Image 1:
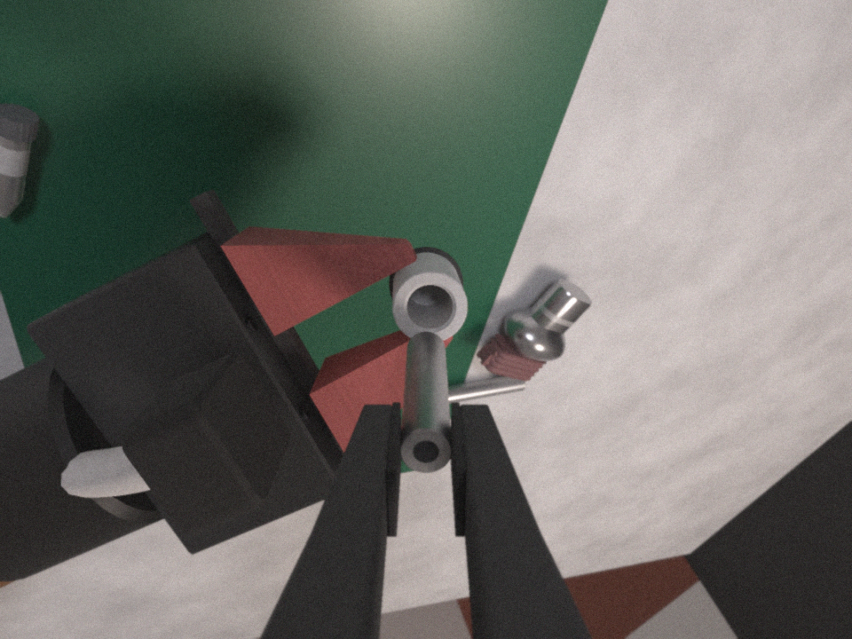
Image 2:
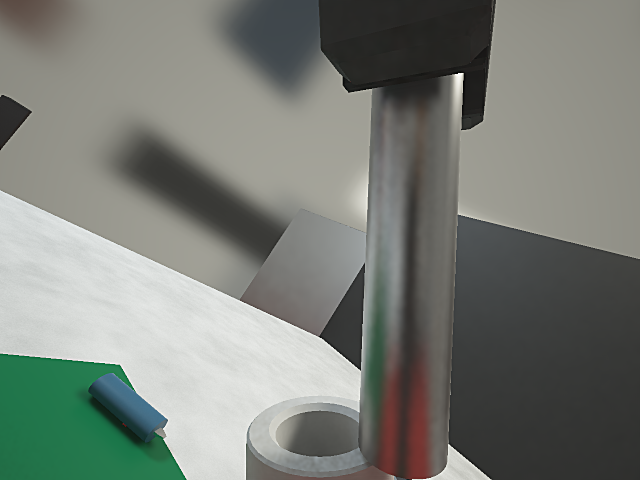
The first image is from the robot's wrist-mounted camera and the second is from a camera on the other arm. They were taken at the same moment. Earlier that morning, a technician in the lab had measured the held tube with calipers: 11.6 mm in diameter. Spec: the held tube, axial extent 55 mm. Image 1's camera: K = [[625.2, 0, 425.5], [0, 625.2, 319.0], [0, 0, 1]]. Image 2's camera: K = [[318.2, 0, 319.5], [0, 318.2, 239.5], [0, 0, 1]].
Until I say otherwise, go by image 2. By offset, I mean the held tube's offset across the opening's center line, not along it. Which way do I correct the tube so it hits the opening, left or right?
left

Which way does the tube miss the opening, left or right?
right

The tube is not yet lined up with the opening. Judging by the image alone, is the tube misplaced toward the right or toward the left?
Toward the right

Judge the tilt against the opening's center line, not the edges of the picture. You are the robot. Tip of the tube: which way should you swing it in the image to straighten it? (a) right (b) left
a

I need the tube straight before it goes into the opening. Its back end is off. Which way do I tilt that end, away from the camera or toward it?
Away from the camera.

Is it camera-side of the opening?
Yes.
